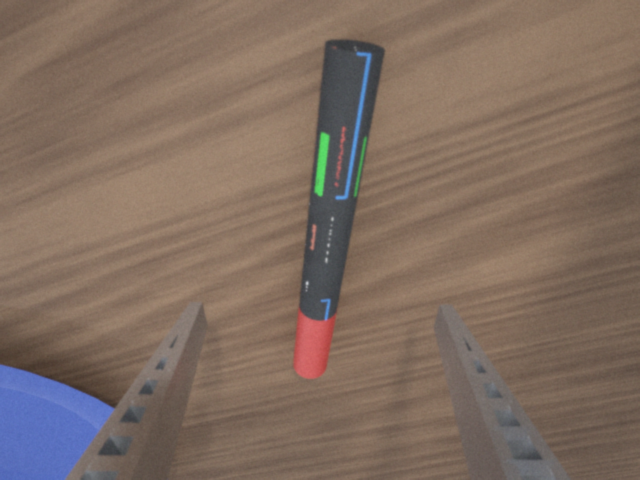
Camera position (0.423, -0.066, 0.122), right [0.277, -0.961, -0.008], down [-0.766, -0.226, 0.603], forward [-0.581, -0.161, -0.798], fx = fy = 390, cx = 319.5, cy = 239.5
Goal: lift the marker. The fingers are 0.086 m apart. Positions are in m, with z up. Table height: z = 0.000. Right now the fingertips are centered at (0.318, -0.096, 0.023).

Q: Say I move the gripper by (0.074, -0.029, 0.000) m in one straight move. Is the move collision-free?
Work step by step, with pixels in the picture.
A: Path of the gripper's tip: (320, 315) to (496, 160)
Height above the table: 0.023 m to 0.023 m
Nothing is in the way.
Answer: Yes

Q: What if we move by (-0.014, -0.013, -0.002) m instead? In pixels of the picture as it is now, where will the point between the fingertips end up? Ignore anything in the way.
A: (342, 339)

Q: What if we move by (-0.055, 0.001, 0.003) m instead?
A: (284, 400)

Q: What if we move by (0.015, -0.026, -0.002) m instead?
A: (400, 297)

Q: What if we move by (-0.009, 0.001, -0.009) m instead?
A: (311, 313)
